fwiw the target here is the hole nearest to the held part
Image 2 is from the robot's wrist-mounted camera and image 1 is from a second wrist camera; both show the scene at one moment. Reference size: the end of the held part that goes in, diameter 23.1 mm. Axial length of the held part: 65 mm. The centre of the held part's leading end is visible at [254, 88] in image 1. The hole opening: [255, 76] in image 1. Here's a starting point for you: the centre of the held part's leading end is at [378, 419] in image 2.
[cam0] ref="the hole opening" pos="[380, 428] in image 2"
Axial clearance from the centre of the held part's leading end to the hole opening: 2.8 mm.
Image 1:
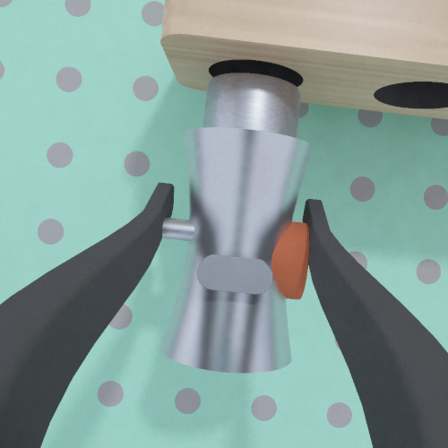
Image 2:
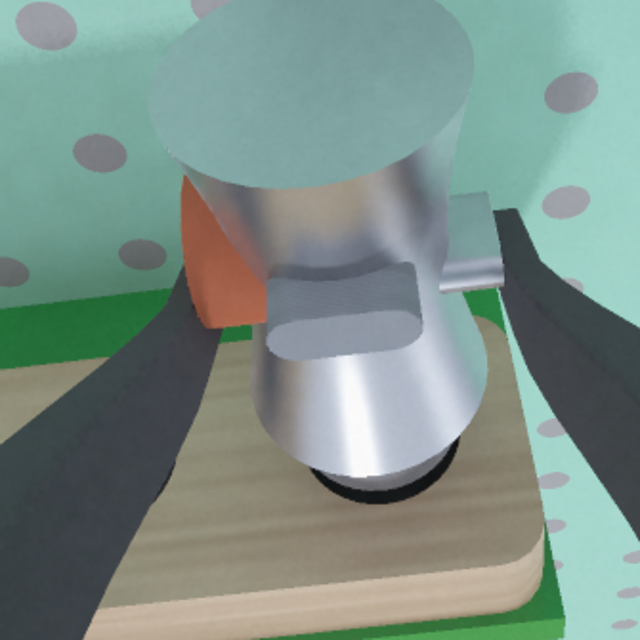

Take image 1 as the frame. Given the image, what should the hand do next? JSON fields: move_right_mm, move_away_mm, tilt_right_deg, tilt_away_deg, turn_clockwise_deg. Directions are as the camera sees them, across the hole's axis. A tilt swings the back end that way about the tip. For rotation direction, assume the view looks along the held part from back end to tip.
{"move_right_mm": 0.0, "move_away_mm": 0.1, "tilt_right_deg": 0, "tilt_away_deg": 0, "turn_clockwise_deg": 0}
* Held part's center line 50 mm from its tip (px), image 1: [232, 290]
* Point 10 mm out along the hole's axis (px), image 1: [251, 116]
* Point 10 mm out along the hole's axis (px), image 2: [372, 390]
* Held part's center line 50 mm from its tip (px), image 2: [330, 175]
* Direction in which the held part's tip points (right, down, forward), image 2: [0.12, 0.70, 0.70]
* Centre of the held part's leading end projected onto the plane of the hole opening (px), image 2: [380, 429]
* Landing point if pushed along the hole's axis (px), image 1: [255, 76]
